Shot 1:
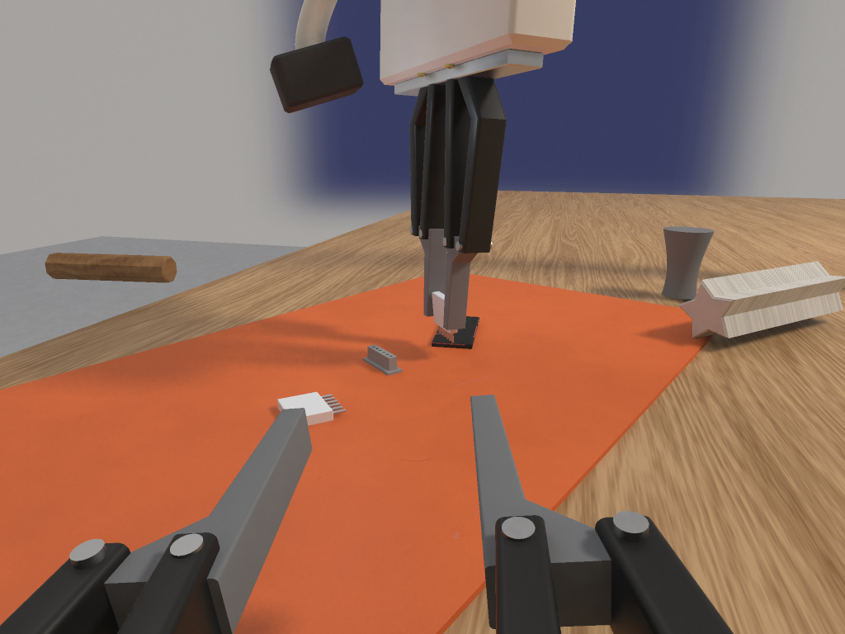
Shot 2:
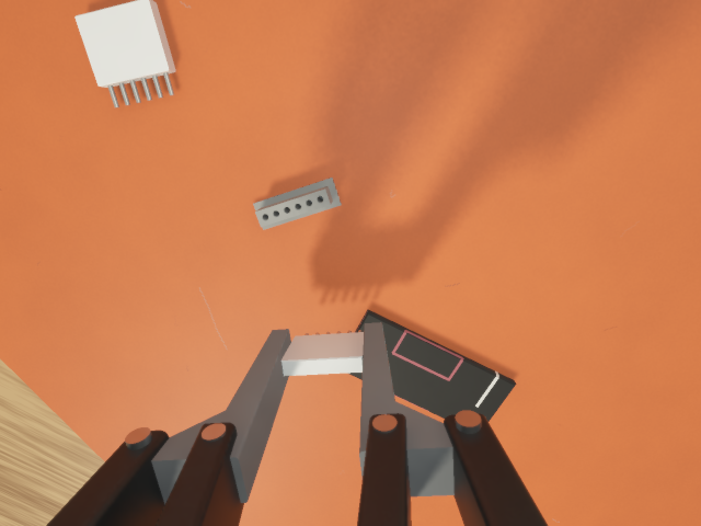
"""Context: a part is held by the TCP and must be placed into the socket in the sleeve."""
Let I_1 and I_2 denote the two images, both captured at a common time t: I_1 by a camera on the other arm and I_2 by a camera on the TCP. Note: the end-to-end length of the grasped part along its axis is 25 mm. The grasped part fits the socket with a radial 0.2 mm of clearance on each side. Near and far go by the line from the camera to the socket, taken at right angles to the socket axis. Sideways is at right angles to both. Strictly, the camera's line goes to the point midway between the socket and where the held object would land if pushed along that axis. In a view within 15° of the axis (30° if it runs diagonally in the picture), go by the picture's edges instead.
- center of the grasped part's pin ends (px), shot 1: (446, 337)
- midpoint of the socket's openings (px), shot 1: (381, 351)
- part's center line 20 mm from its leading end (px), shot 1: (443, 304)
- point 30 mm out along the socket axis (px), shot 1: (381, 296)
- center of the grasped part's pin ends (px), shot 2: (333, 333)
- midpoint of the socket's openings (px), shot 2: (292, 208)
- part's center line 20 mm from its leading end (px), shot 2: (324, 359)
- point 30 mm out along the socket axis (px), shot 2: (268, 230)
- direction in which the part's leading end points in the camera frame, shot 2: [0.08, -0.20, 0.98]
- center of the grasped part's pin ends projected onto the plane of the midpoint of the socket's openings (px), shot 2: (333, 332)
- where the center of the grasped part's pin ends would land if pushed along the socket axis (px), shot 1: (446, 338)

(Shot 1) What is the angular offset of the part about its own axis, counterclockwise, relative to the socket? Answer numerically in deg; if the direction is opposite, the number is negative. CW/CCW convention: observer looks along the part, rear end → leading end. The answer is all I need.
-12

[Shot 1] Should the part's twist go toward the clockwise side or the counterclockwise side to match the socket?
counterclockwise

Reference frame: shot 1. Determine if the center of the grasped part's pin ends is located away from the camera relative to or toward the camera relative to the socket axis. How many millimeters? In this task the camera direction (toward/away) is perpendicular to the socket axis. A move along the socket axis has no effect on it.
away, 22.6 mm

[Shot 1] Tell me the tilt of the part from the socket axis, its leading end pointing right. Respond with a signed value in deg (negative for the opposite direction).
+5

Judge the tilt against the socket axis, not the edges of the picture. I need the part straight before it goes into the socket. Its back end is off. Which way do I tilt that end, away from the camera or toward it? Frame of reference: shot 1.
Away from the camera.

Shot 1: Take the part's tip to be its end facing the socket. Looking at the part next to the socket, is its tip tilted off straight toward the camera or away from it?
Its tip is tilted off away from the camera.

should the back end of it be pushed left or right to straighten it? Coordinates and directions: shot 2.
right

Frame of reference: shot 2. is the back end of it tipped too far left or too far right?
left

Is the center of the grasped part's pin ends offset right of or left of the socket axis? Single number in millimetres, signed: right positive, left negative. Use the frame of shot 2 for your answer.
+27.0

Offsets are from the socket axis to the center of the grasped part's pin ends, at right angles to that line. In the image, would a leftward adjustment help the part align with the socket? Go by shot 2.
Yes
